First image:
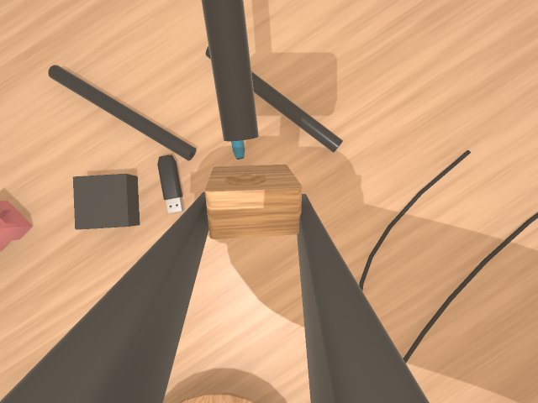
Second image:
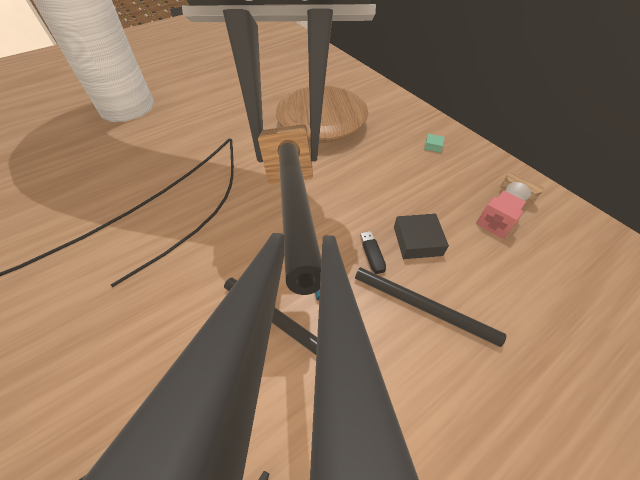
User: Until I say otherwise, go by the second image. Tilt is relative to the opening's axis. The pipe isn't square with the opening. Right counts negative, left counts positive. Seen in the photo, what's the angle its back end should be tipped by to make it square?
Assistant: 5.3°

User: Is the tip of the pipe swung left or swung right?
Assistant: It's swung left.

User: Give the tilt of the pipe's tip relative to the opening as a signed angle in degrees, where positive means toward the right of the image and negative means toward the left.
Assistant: -5.3°

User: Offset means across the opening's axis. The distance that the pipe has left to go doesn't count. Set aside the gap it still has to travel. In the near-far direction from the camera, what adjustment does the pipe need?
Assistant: Move it farther from the camera.

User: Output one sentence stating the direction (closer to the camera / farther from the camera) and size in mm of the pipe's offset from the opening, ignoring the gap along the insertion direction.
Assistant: The pipe is 4.1 mm closer to the camera.
